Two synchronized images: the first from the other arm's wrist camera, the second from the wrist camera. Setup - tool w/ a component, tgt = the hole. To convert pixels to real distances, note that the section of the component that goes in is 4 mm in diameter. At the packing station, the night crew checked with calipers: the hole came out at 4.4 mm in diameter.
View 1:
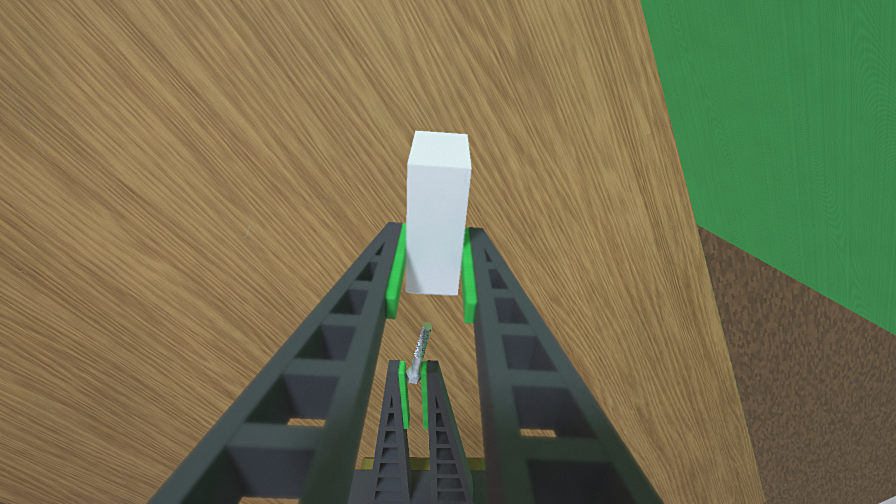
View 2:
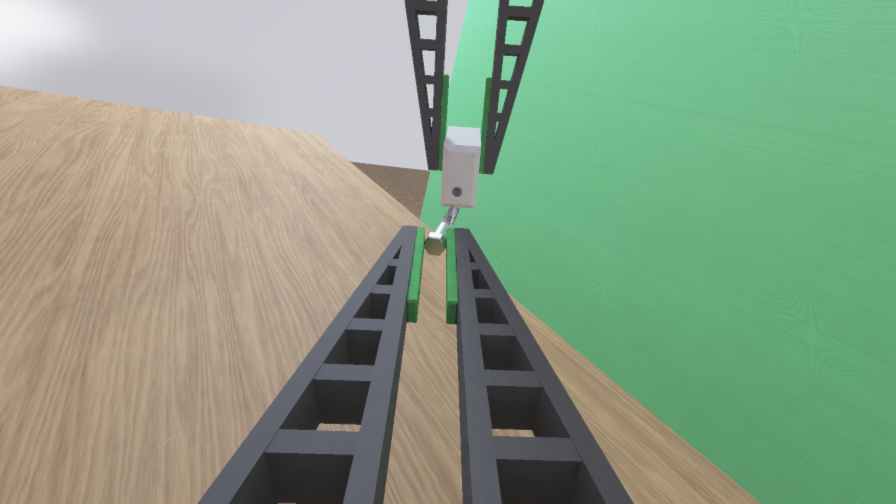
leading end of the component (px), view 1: [427, 325]
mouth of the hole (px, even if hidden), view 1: [431, 261]
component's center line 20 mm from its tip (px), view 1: [417, 360]
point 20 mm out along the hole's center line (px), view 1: [428, 305]
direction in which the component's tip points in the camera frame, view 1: [0.22, -0.81, -0.54]
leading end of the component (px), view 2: [454, 209]
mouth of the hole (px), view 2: [456, 193]
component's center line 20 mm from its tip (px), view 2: [442, 231]
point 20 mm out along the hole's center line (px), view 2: [454, 210]
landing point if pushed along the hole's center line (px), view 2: [457, 186]
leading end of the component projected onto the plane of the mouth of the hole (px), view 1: [430, 266]
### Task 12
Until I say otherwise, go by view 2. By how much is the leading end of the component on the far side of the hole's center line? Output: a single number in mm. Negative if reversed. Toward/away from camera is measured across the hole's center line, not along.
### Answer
-3
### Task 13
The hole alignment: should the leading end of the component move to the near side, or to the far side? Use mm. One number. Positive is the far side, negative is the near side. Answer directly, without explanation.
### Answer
3
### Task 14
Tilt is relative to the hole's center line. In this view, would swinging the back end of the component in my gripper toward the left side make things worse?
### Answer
Yes
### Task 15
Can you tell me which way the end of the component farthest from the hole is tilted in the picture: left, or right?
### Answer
Left
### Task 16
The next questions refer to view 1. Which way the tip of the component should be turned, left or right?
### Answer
It should be turned to the left.
